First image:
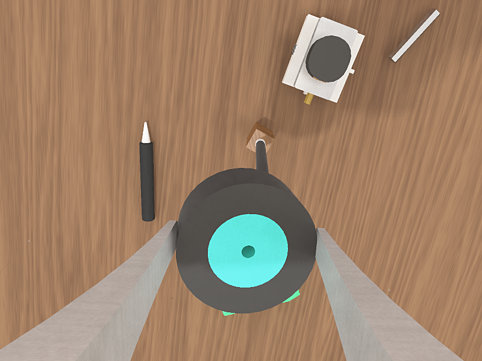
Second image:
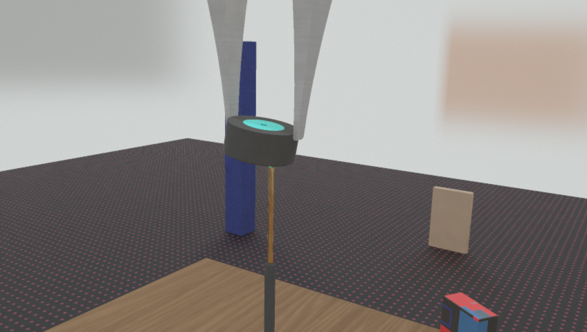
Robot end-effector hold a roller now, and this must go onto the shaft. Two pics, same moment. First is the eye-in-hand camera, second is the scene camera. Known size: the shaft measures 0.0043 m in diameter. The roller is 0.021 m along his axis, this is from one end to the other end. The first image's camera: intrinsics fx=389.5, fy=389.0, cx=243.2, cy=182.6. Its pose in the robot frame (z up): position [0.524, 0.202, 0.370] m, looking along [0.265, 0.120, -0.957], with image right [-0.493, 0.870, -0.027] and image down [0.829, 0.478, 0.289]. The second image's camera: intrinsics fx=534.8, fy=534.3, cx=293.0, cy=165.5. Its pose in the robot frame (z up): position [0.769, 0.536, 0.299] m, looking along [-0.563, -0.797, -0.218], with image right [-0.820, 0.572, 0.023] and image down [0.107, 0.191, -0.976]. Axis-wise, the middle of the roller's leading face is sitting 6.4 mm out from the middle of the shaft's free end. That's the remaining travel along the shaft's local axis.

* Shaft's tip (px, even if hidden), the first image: (266, 224)
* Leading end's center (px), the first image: (240, 227)
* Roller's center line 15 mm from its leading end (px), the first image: (245, 243)
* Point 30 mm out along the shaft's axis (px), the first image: (268, 258)
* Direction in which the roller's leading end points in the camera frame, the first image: [-0.13, -0.28, 0.95]
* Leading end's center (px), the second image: (259, 155)
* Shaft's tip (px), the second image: (271, 166)
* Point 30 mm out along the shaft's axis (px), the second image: (272, 122)
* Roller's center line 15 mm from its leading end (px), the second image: (262, 134)
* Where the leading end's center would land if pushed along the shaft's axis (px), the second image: (258, 164)
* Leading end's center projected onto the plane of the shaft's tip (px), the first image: (241, 221)
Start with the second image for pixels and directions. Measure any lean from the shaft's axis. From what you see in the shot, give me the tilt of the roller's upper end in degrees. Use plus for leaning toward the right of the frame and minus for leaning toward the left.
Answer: 8.2°
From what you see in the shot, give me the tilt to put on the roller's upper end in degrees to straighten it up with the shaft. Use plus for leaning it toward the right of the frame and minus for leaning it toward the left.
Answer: -8.2°
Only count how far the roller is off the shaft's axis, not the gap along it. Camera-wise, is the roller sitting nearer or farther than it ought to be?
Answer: farther
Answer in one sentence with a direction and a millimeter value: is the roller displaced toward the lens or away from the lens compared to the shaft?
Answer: It is displaced 6.0 mm away from the lens.
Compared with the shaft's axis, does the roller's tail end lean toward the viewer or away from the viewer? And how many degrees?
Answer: 4.2° toward
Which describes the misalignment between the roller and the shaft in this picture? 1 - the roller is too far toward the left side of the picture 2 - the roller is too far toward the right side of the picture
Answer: 1
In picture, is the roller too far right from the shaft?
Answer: No
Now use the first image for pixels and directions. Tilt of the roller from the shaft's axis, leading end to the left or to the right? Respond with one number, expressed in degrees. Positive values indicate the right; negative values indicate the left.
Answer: -9.3
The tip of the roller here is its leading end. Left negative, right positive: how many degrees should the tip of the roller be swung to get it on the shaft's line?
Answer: 9.3°
